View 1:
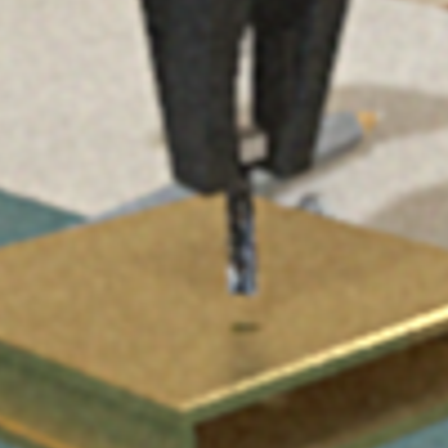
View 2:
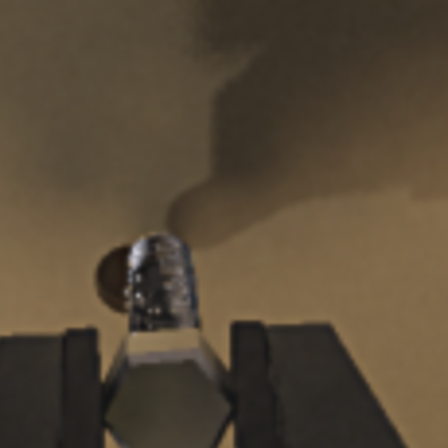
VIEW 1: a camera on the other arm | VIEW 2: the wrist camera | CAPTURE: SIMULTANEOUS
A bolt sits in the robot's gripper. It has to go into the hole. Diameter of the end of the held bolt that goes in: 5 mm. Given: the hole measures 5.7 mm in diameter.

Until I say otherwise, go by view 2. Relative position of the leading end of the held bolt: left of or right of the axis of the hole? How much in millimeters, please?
right, 2 mm
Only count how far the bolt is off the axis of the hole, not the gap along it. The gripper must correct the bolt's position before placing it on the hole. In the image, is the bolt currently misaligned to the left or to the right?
To the right
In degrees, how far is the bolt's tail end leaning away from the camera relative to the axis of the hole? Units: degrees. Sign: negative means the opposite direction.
0
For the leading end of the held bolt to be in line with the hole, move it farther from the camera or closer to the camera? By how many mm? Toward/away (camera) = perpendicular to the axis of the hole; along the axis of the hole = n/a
farther, 3 mm
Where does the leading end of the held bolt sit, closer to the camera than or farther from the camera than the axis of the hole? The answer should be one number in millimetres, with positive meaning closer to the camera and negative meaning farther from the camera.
3
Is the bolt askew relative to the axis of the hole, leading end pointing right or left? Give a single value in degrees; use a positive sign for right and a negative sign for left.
0
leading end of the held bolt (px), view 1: [243, 292]
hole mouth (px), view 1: [245, 328]
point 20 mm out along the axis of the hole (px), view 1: [239, 206]
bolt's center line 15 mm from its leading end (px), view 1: [239, 201]
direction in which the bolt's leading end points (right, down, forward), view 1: [0.02, 0.93, 0.37]
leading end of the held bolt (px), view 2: [161, 263]
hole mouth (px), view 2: [131, 280]
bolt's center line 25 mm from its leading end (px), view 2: [167, 403]
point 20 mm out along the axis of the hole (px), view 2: [132, 387]
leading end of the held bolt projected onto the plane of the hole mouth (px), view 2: [160, 241]
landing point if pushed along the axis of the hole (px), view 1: [244, 320]
